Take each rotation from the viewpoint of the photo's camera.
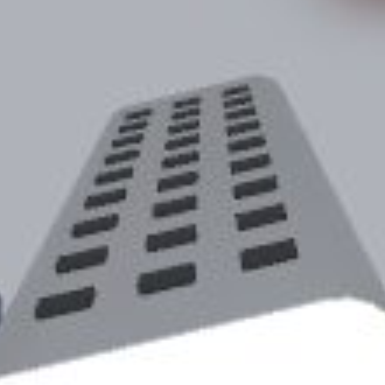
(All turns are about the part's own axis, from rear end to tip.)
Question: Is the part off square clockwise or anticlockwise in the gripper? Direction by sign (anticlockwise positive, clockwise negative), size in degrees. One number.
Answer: 14.8
